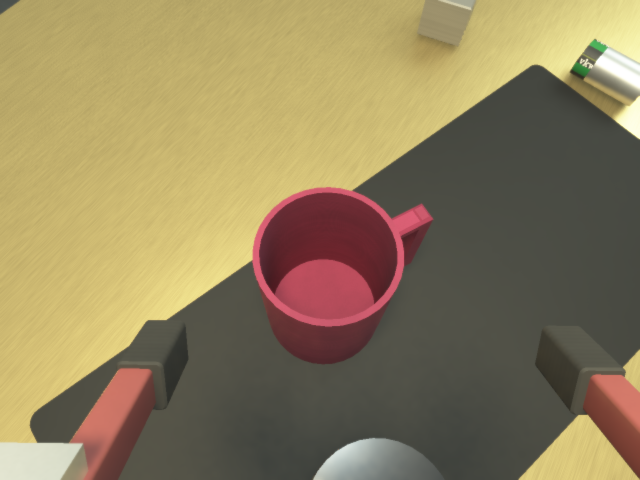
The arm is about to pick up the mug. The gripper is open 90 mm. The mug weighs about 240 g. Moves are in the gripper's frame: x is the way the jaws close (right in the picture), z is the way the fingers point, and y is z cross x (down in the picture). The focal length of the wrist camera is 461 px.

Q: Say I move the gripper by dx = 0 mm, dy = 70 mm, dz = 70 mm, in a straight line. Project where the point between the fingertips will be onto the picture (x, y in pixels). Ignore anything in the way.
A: (340, 393)

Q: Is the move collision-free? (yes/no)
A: yes
